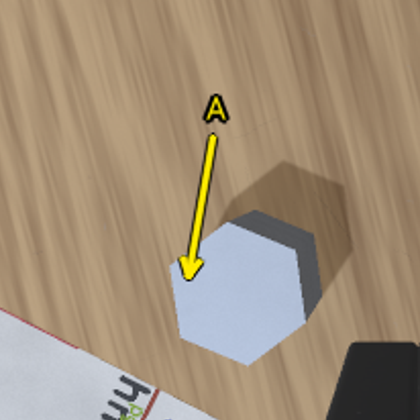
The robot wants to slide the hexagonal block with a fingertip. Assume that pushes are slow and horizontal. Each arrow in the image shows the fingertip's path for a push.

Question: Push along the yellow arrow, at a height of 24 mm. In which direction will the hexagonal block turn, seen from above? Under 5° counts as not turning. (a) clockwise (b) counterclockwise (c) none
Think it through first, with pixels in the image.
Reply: The push goes from [213, 137] to [188, 276].
In the image, it goes mostly down.
The center of mass is at [251, 282].
The push's line passes left of the center of mass.
Pushing down, left of the center of mass, turns it counterclockwise.
Answer: b
